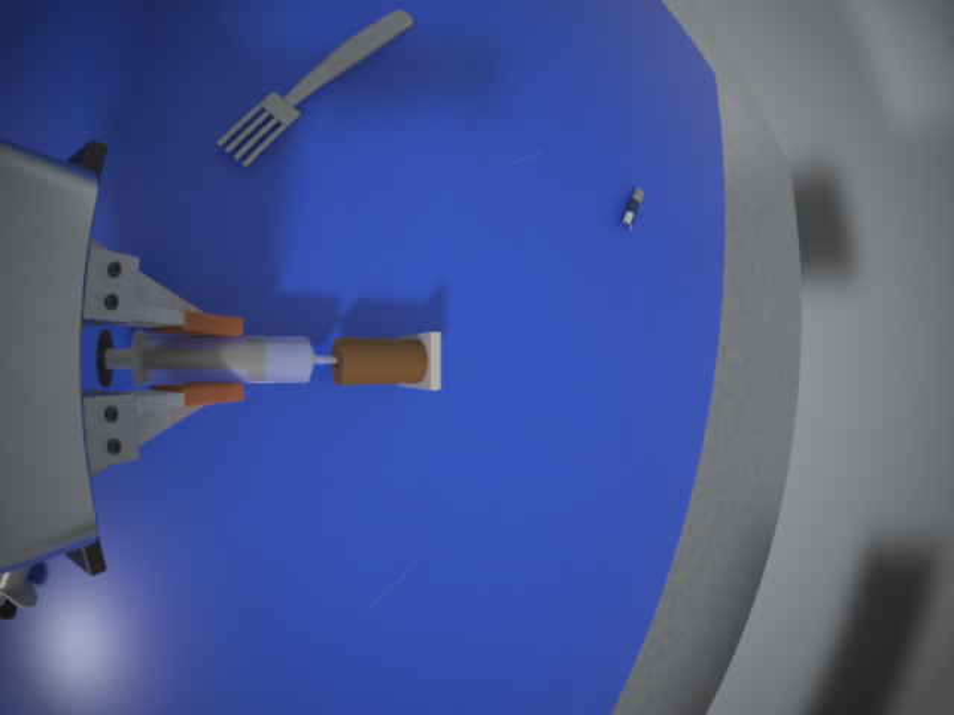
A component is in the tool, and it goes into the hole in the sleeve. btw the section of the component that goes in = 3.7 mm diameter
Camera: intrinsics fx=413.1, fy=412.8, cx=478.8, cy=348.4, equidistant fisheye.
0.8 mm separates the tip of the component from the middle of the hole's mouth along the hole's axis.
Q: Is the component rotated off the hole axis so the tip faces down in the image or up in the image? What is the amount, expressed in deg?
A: 0 deg
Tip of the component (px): x=335, y=359
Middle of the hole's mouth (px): x=336, y=361
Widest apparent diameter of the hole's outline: 16 px
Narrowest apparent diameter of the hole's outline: 4 px
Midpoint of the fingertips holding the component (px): x=225, y=359
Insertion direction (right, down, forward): [0.81, 0.01, 0.58]
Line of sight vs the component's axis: 74 deg
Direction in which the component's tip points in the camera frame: [0.81, 0.01, 0.59]
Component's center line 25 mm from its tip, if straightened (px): x=272, y=359
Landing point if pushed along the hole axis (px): x=337, y=359
